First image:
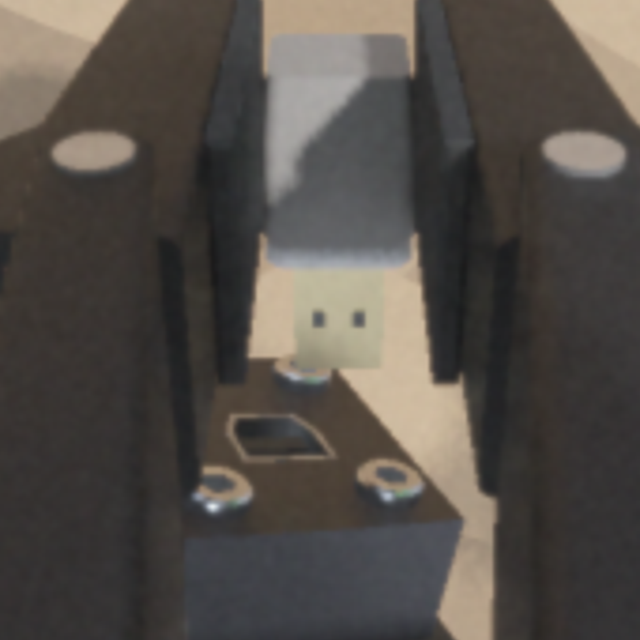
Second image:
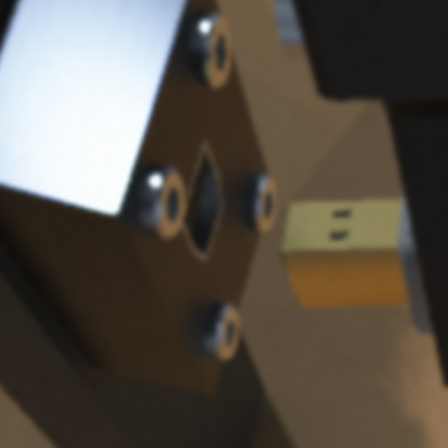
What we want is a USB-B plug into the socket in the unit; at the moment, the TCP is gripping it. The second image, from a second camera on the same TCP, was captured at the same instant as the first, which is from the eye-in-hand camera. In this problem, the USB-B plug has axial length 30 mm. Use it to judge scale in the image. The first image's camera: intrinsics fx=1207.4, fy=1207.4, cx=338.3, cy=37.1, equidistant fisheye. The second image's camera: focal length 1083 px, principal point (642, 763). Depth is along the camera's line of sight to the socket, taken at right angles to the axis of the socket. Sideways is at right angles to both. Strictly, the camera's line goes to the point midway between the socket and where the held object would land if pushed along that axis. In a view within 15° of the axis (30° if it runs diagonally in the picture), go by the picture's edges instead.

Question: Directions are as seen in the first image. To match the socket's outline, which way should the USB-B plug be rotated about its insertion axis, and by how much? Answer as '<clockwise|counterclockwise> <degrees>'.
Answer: counterclockwise 22
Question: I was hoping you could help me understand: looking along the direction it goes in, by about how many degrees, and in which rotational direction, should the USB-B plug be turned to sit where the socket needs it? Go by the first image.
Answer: 22° counterclockwise
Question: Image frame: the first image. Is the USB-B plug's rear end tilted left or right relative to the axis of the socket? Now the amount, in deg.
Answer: left, 10°
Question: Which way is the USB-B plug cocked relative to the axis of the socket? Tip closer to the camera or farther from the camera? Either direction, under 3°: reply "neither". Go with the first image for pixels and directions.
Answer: farther
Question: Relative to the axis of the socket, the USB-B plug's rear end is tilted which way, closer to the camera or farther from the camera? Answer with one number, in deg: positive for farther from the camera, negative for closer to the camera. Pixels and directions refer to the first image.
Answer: -12
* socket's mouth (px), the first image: (275, 436)
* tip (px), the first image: (338, 347)
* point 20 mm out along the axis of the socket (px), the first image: (312, 249)
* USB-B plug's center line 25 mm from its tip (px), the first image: (338, 107)
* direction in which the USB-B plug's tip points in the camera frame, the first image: [0.00, 0.93, 0.36]
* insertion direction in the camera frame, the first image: [-0.19, 0.97, 0.16]
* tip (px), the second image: (293, 259)
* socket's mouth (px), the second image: (203, 208)
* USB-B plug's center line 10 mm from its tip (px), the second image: (390, 256)
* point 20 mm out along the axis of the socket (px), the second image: (393, 259)
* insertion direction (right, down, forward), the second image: [-0.97, -0.22, -0.10]
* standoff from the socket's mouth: 10.7 mm
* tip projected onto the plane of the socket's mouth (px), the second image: (189, 231)
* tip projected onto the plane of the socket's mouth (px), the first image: (318, 443)
